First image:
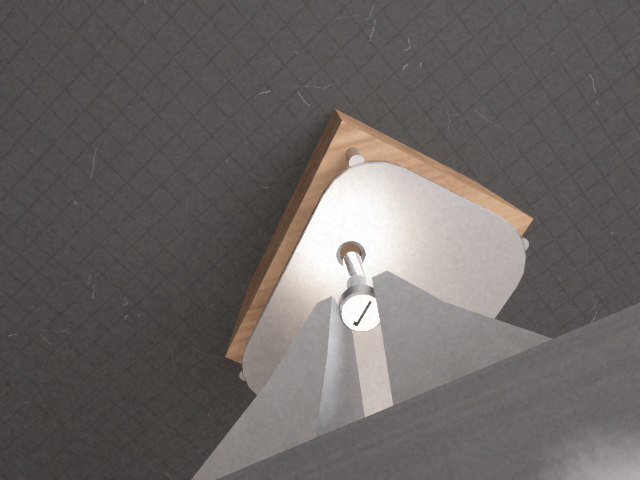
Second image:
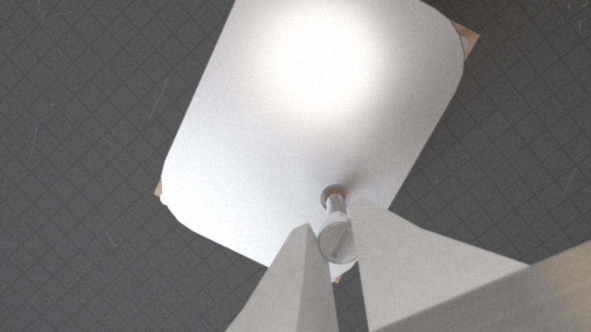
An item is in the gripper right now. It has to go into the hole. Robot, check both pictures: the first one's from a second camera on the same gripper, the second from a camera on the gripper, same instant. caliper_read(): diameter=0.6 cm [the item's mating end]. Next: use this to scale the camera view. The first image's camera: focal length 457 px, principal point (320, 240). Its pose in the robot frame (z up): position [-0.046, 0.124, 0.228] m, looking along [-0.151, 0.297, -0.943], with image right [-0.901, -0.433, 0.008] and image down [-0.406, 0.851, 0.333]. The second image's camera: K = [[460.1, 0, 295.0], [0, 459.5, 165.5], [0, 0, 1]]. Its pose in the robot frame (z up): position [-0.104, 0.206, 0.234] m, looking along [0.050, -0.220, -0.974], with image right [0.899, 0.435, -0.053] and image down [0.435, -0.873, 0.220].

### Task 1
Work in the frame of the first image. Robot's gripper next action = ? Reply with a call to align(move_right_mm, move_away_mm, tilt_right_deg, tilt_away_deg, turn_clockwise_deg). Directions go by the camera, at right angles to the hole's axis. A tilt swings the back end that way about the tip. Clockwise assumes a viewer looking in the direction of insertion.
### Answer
align(0.0, -0.1, 0, 0, 0)
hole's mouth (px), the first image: (350, 254)
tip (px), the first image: (351, 259)
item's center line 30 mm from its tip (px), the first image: (360, 303)
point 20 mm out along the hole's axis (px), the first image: (355, 280)
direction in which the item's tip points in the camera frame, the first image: [-0.01, -0.34, 0.94]
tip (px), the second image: (335, 202)
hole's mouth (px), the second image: (335, 198)
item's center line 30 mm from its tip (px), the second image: (339, 236)
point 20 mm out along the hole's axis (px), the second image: (337, 218)
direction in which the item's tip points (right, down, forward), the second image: [0.05, -0.22, 0.97]
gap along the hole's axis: 4 mm
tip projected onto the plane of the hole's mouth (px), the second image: (335, 198)
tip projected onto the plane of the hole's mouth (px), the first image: (351, 255)
